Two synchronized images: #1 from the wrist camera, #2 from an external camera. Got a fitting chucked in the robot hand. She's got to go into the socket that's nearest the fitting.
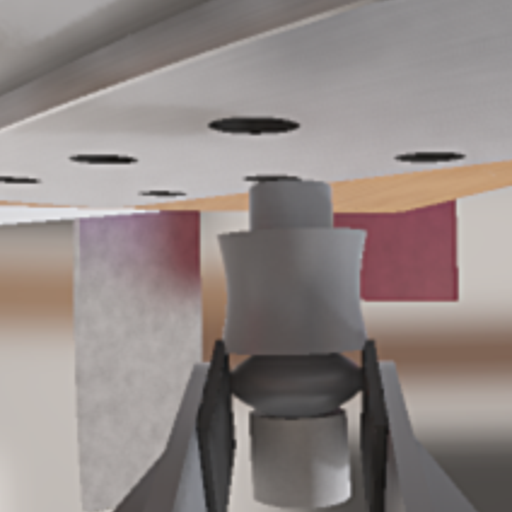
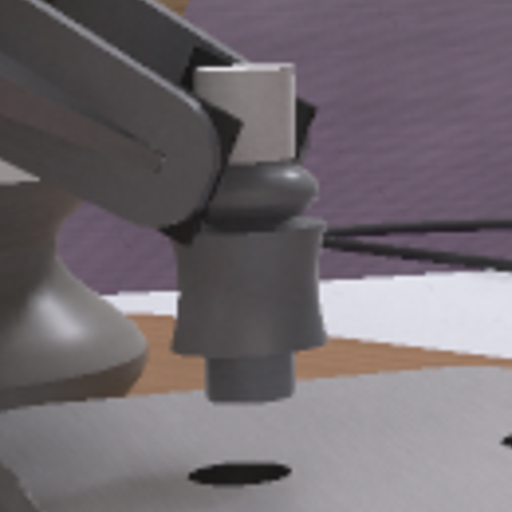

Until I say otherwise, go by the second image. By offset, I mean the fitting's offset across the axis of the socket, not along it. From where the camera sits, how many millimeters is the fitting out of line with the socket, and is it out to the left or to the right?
1.6 mm, to the right
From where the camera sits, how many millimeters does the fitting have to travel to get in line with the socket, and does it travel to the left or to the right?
1.6 mm, to the left
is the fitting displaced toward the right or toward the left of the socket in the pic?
toward the right
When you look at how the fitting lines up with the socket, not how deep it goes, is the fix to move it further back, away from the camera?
No
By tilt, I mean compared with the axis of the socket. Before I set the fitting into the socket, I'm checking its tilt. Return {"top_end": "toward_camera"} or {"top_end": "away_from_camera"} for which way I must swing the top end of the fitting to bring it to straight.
{"top_end": "toward_camera"}
